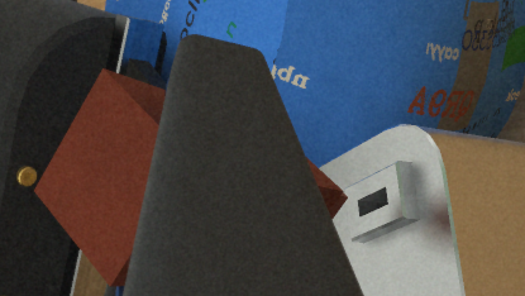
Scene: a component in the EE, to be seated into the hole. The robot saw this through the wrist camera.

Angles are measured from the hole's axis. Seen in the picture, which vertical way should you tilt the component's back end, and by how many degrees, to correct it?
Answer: Down, 1.6°
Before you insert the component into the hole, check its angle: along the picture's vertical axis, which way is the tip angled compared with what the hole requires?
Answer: Down
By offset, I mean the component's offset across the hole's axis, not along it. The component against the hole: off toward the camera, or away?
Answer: away
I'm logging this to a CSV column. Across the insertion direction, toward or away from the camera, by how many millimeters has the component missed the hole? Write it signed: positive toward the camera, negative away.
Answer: -1.1
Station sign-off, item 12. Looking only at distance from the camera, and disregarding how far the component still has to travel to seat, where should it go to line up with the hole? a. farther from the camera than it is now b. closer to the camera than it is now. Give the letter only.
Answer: b
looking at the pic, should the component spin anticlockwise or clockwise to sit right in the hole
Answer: clockwise
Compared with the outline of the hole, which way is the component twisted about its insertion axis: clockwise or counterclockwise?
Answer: It's twisted counterclockwise.
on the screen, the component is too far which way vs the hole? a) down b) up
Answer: a
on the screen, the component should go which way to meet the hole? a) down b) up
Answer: b
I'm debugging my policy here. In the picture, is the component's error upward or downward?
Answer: Downward
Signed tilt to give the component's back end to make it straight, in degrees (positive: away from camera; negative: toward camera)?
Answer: +21.5°
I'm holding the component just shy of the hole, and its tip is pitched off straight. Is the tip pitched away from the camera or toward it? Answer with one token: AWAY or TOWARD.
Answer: AWAY
